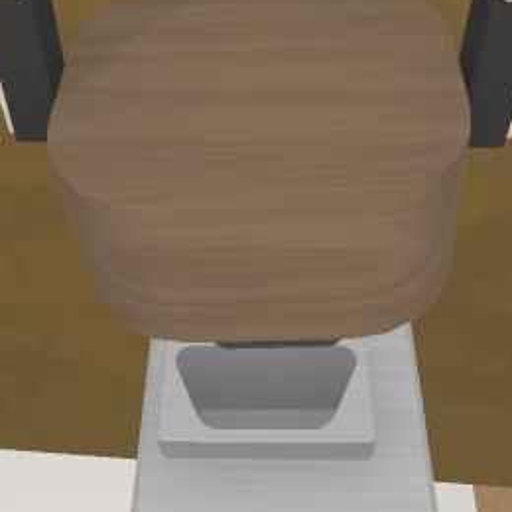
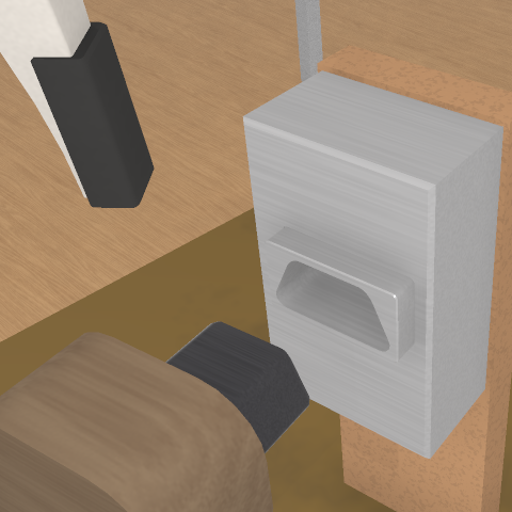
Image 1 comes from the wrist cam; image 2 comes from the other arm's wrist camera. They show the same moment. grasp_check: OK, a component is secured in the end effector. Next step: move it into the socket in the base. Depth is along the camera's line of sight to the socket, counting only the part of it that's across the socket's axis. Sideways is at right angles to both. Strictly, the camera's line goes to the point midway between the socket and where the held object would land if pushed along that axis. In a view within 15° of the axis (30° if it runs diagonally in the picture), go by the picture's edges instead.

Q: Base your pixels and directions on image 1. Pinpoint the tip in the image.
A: (277, 313)

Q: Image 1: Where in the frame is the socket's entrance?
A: (265, 385)

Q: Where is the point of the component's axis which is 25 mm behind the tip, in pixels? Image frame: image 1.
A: (269, 228)

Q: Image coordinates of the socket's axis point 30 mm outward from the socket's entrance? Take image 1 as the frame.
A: (262, 303)

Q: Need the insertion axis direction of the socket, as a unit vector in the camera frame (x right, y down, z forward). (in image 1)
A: [0.05, 0.72, 0.69]

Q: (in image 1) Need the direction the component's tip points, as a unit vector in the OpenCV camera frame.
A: [0.09, 0.72, 0.69]

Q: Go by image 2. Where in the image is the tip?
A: (253, 356)

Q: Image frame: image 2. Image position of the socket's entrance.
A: (329, 301)

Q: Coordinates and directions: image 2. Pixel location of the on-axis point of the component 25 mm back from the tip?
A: (183, 422)

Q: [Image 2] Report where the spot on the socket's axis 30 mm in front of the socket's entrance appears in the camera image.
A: (255, 368)

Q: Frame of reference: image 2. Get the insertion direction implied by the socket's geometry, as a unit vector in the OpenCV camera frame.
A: [0.52, -0.47, 0.71]

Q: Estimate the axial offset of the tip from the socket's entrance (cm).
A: 2.7

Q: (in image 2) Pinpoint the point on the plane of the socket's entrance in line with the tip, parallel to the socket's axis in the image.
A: (321, 296)

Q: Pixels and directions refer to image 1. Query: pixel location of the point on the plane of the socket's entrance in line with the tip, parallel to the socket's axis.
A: (278, 387)

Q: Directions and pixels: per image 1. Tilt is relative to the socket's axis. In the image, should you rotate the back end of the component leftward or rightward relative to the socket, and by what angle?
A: Rightward, 2.3°

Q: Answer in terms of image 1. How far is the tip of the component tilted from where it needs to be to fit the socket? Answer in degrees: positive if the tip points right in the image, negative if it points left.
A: +2.3°
